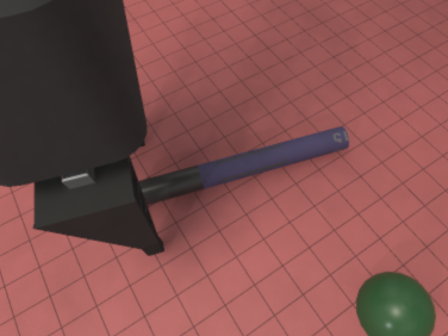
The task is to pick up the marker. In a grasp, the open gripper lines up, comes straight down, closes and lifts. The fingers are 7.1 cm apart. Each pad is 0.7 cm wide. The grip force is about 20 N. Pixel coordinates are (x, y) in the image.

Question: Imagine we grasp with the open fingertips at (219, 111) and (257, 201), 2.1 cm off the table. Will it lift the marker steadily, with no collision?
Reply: No
